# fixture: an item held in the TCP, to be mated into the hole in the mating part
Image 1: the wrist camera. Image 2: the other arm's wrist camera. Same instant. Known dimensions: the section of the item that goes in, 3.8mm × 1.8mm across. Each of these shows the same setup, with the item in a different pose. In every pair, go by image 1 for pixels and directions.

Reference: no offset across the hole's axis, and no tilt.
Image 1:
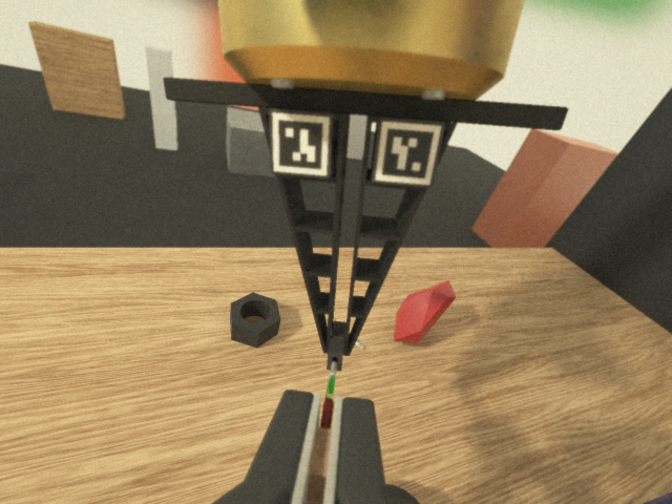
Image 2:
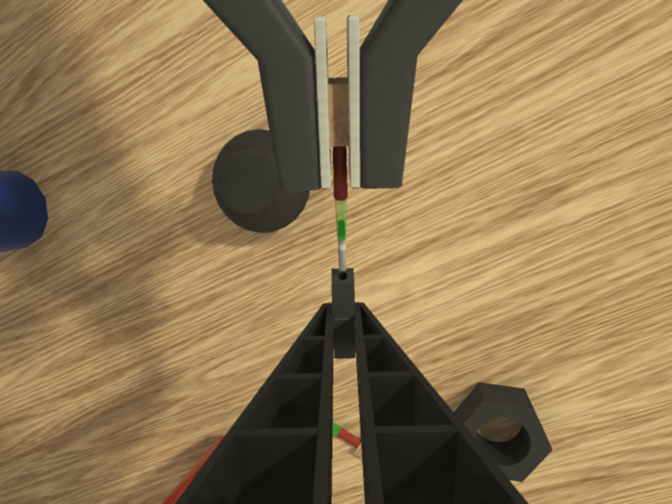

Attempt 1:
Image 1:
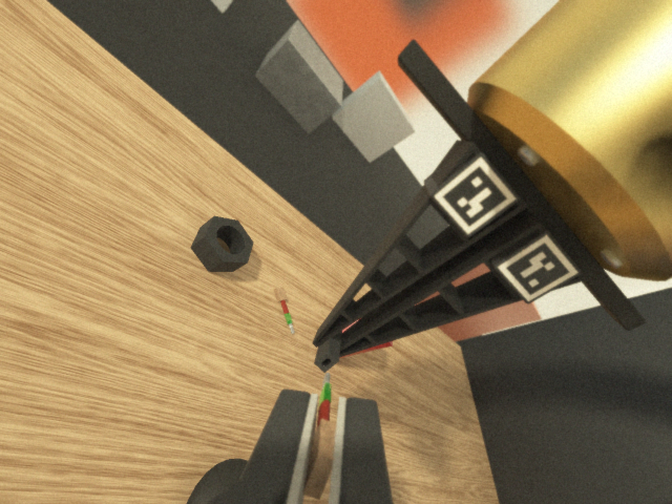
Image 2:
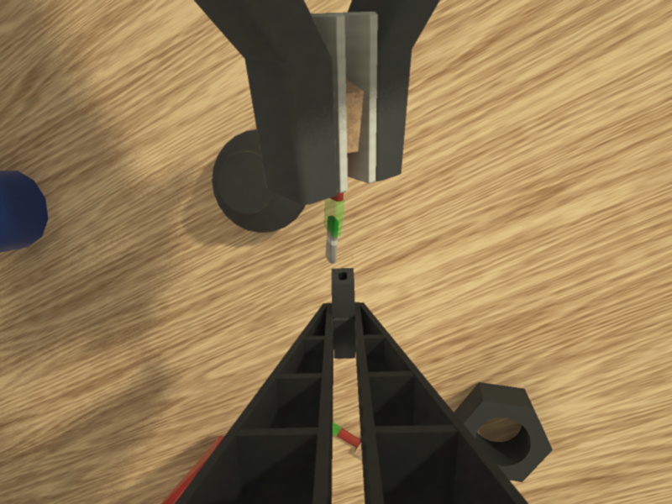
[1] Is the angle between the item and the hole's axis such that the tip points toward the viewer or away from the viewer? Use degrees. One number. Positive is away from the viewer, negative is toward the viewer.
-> 11.8
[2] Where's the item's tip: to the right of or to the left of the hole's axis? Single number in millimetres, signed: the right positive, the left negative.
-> 1.1
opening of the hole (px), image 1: [326, 362]
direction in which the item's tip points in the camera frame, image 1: [0.00, -0.09, 1.00]

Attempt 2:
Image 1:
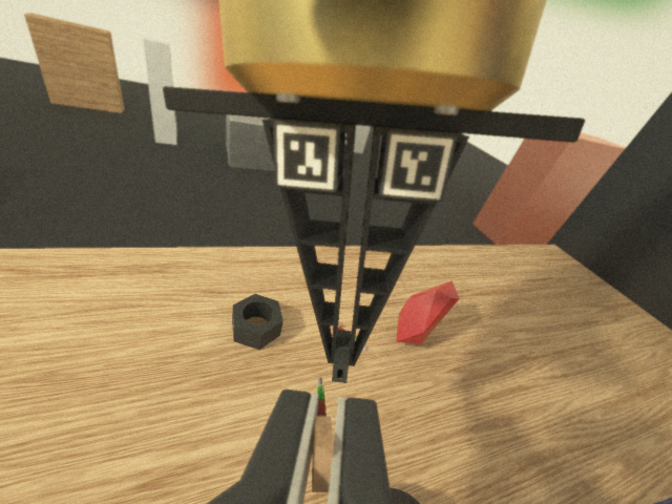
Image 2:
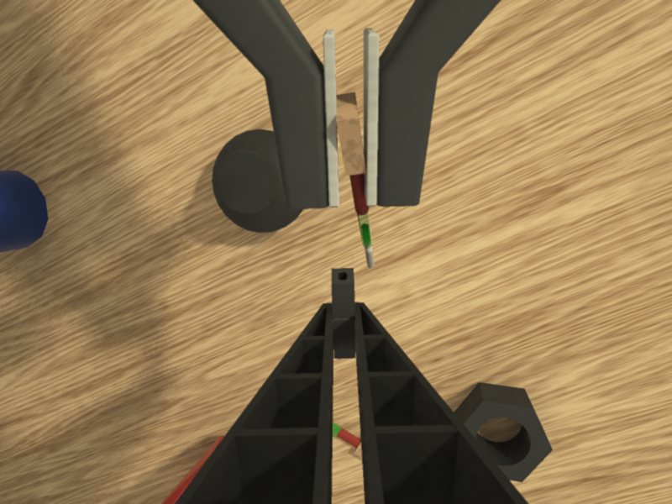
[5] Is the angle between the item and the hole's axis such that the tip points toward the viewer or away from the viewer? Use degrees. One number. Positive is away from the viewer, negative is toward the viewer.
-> 18.3
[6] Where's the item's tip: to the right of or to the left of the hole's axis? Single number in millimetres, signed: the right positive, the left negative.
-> -7.0
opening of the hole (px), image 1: [340, 373]
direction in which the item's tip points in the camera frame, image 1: [-0.08, 0.00, 1.00]

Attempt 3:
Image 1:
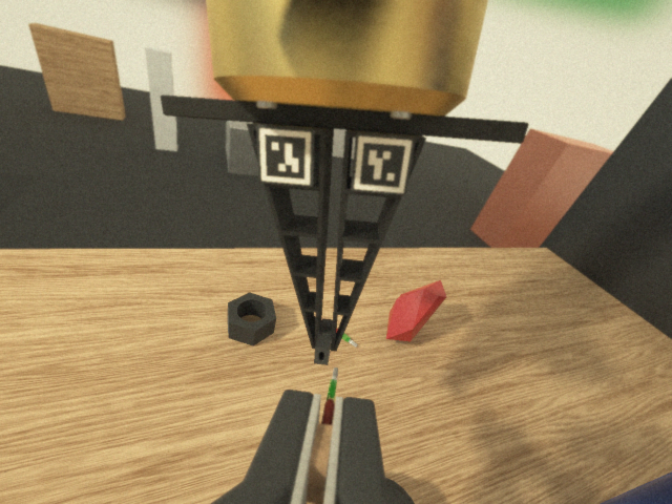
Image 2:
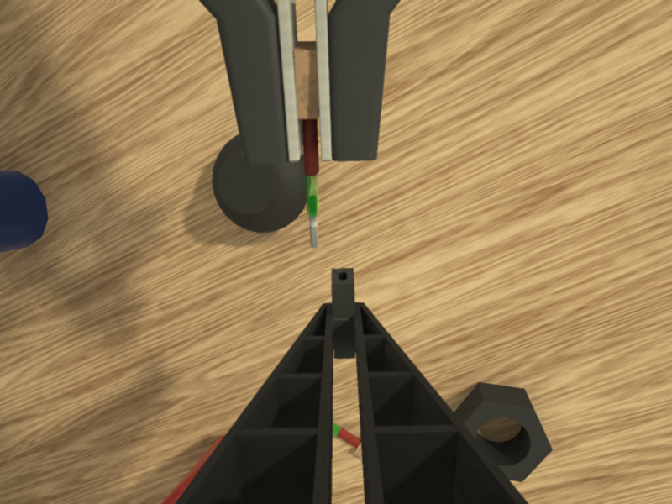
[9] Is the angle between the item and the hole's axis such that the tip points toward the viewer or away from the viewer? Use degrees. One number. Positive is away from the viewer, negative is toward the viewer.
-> 5.4
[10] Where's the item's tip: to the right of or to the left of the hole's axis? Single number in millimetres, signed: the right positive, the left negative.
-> 6.4
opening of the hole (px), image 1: [321, 356]
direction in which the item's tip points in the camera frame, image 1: [0.09, -0.18, 0.98]

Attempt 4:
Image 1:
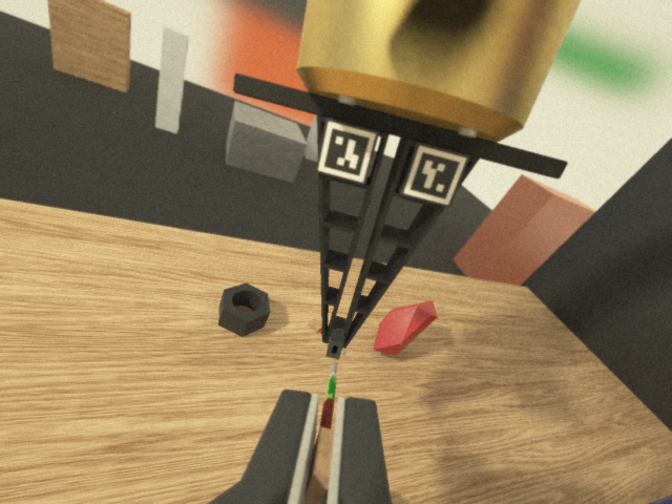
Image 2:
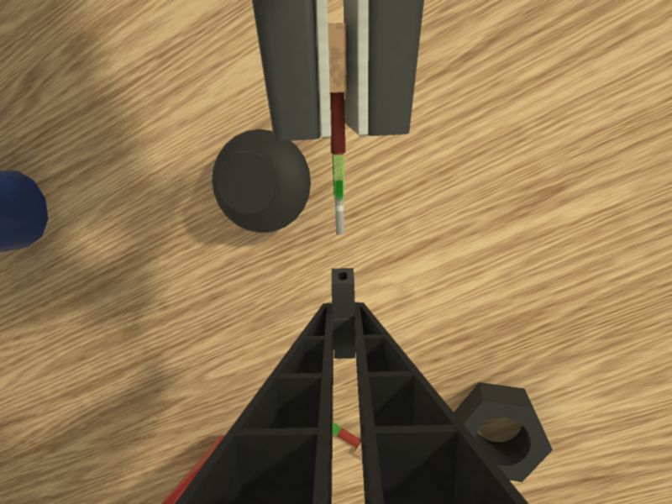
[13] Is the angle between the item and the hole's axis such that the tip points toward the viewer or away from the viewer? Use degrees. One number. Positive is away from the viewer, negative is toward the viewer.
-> -2.9
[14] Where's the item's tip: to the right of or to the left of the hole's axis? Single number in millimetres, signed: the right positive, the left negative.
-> 0.6
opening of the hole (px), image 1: [334, 350]
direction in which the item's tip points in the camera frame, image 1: [0.07, -0.28, 0.96]

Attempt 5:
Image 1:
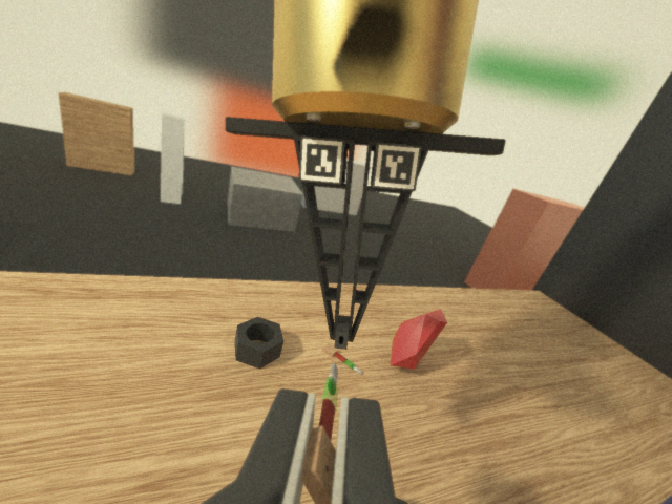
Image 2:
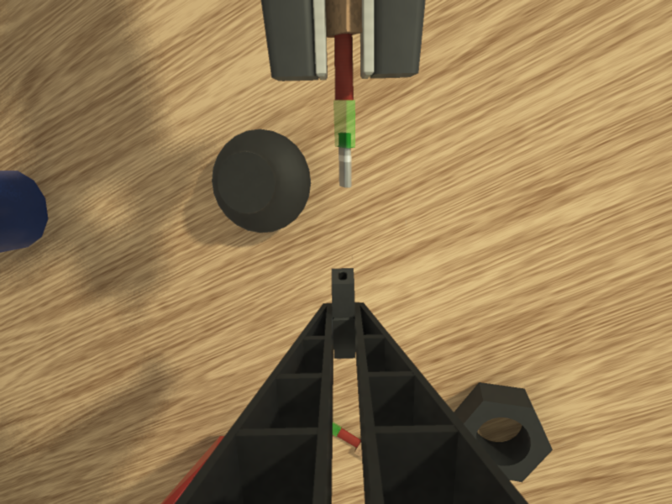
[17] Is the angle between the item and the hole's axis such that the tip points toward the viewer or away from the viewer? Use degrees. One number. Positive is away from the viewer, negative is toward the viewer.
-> -8.9
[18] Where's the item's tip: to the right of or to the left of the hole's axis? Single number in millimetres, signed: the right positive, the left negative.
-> -1.1
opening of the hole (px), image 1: [341, 340]
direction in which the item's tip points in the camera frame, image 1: [0.08, -0.25, 0.97]
